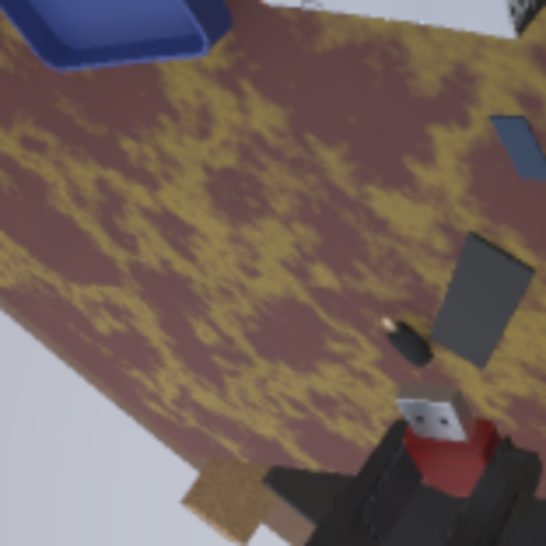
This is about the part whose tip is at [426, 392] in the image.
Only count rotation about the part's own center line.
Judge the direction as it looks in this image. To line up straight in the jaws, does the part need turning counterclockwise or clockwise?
clockwise
